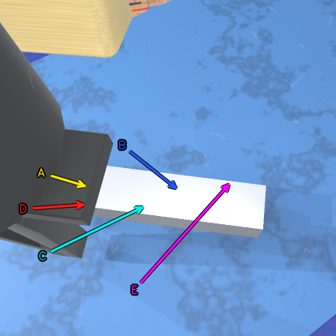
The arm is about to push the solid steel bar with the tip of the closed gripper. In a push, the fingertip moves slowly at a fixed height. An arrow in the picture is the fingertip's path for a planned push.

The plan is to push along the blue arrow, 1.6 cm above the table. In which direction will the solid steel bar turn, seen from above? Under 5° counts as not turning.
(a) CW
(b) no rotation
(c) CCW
b
